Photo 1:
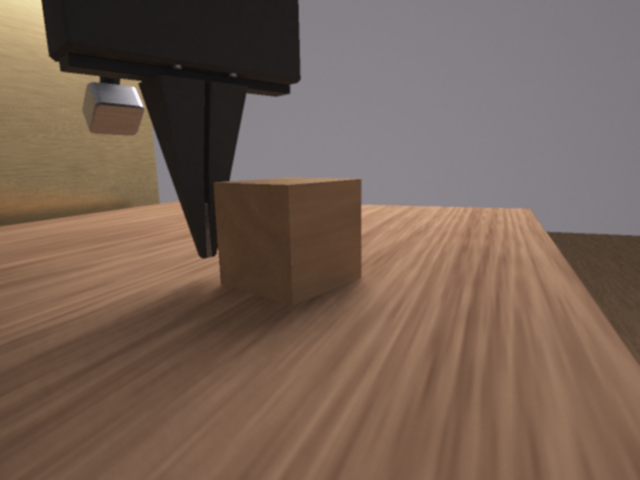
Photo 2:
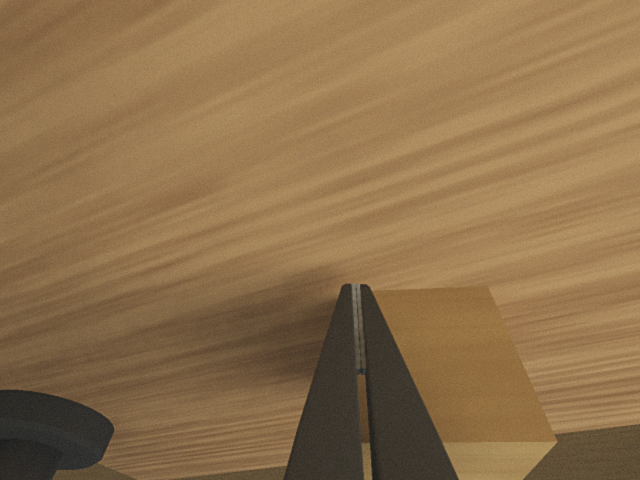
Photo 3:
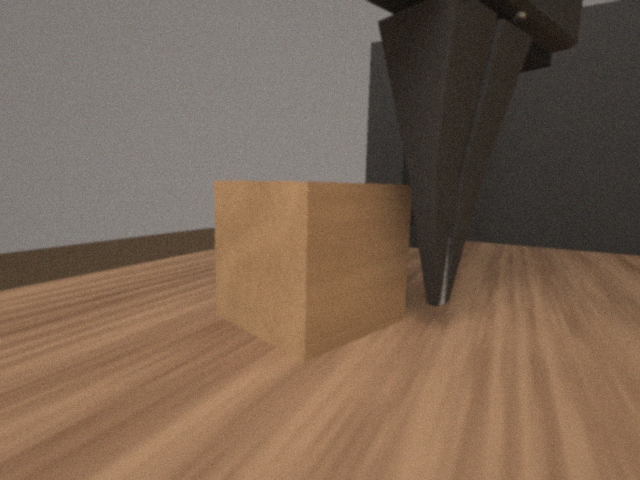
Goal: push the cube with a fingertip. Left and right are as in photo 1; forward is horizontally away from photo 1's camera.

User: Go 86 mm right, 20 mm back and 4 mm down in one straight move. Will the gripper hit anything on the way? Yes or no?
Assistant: Yes
